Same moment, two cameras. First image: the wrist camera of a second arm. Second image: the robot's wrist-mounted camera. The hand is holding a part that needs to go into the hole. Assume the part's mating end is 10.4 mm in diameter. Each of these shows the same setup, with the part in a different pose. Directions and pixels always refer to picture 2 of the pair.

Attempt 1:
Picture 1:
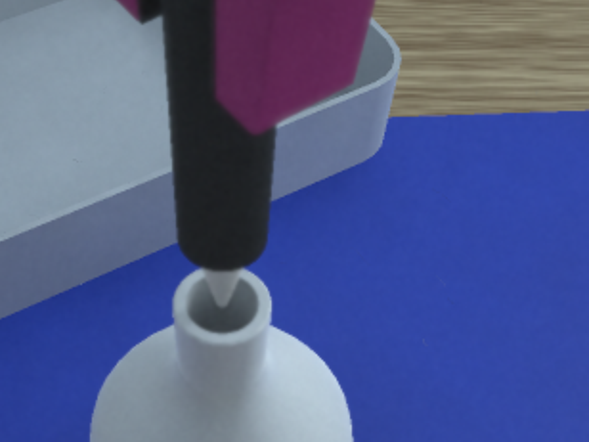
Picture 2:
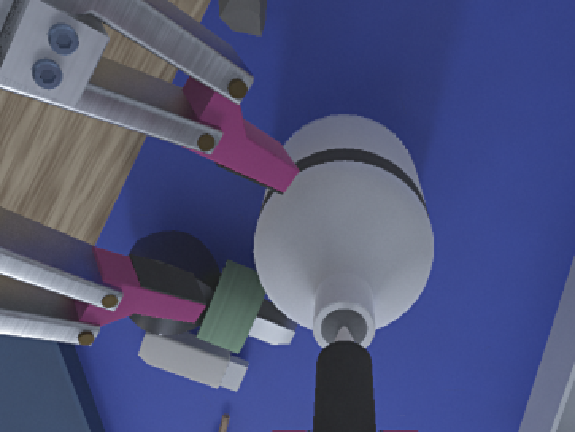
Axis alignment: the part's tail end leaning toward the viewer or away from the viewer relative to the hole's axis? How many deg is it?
0 degrees
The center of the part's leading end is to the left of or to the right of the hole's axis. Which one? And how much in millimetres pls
0.0 mm
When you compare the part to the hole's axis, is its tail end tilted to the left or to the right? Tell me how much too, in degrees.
0 degrees
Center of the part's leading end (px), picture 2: (344, 329)
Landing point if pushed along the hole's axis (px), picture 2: (344, 329)
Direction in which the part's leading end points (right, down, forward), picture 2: [0.01, -0.55, 0.84]

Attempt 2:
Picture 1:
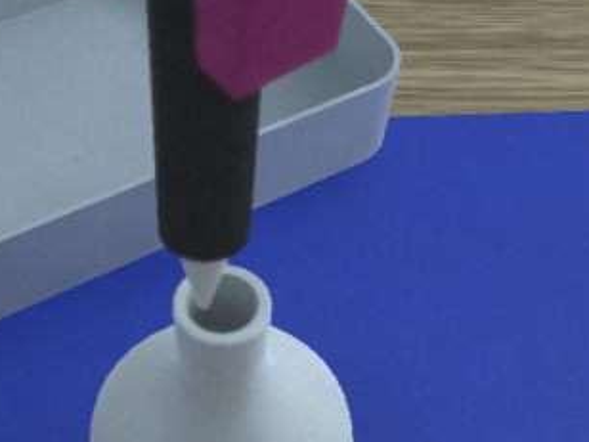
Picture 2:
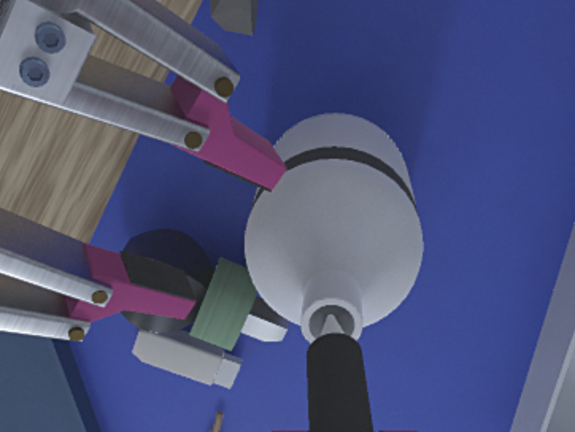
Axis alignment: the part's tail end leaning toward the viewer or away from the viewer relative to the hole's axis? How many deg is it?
4 degrees away
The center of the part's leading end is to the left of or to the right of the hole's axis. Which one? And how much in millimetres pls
0.3 mm left
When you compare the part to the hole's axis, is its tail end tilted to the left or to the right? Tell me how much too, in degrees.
4 degrees right
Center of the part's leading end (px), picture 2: (330, 317)
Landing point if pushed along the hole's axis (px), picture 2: (330, 312)
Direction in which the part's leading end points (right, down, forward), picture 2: [-0.05, -0.61, 0.79]

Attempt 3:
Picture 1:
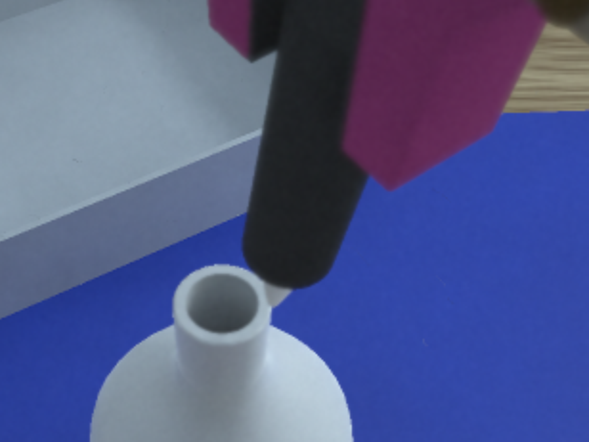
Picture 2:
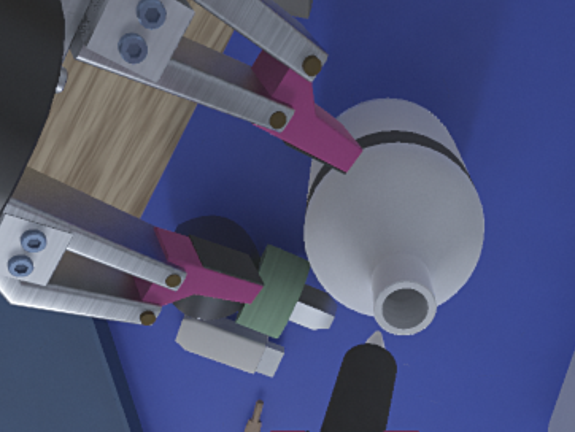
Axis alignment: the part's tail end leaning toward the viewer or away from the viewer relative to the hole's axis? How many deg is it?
3 degrees toward
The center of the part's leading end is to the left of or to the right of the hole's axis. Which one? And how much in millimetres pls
8.6 mm left
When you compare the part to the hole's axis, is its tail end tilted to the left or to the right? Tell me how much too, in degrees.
9 degrees left
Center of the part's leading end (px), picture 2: (377, 333)
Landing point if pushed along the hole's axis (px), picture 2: (377, 325)
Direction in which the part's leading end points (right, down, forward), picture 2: [0.18, -0.53, 0.83]

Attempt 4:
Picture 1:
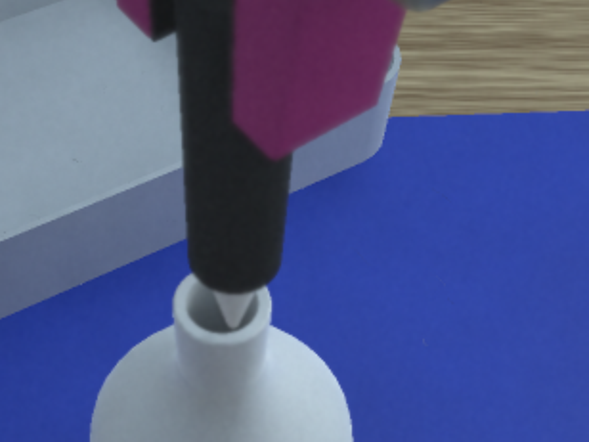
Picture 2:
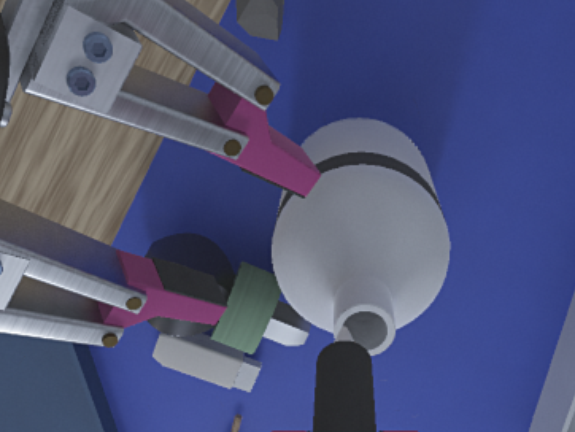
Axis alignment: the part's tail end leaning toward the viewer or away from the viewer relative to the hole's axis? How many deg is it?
0 degrees
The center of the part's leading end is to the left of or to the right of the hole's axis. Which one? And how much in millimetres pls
5.9 mm left
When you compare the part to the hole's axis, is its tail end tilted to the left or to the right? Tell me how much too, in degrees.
0 degrees
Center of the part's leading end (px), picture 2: (344, 329)
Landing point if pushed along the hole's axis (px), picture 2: (344, 325)
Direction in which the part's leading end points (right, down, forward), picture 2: [0.01, -0.55, 0.84]
